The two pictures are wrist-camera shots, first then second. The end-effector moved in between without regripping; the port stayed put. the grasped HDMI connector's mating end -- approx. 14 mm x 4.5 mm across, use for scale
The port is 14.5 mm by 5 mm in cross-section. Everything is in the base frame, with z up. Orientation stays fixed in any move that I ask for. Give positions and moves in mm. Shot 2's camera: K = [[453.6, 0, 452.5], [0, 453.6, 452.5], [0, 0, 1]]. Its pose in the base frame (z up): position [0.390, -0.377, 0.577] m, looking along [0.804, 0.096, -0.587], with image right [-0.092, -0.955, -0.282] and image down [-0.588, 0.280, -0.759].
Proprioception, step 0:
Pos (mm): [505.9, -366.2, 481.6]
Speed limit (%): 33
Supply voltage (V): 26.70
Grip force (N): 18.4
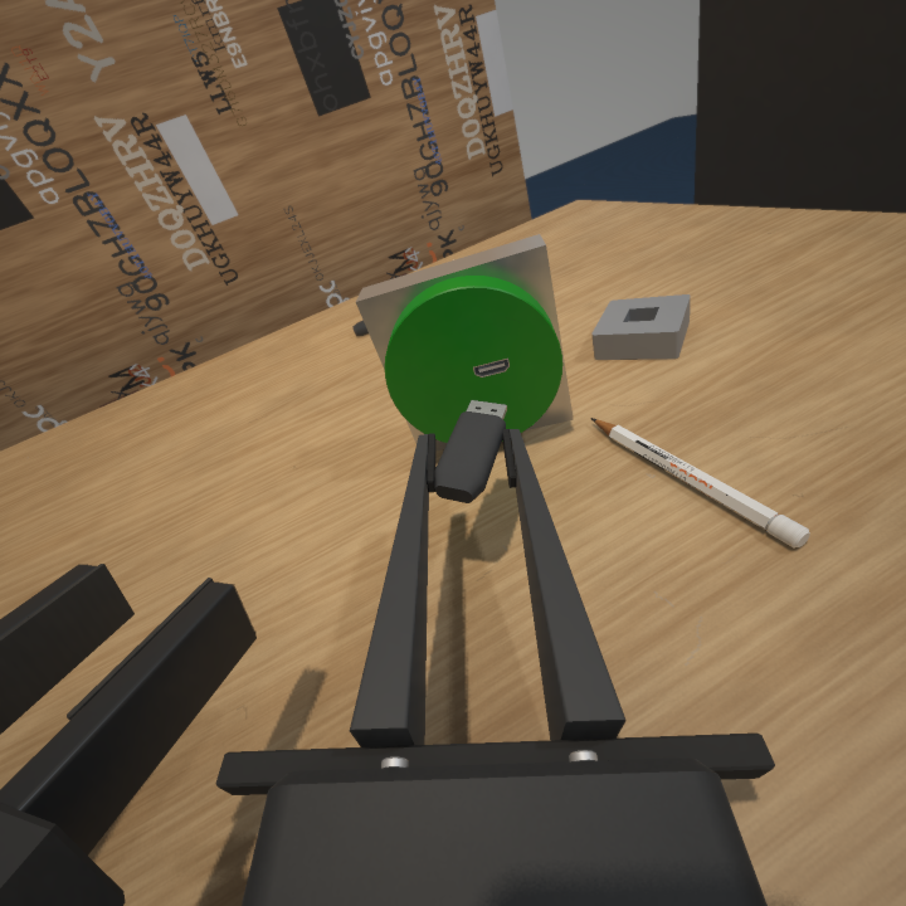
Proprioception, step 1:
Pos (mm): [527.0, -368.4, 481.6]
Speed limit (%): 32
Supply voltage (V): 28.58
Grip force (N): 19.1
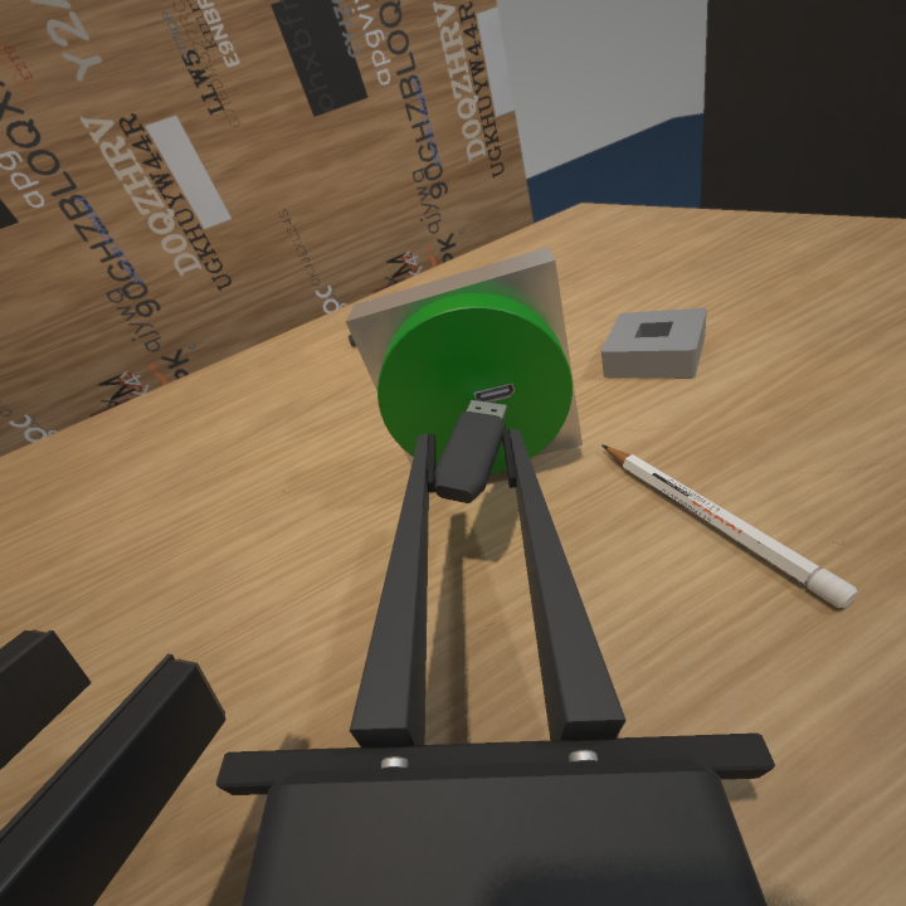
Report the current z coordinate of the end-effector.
481.6

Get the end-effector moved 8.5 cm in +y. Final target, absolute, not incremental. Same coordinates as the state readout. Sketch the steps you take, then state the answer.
Now at [527.0, -368.4, 481.6]
Move by [0.0, 85.0, 0.0]
x: 527.0 + 0.0 = 527.0
y: -368.4 + 85.0 = -283.4
z: 481.6 + 0.0 = 481.6
=> [527.0, -283.4, 481.6]
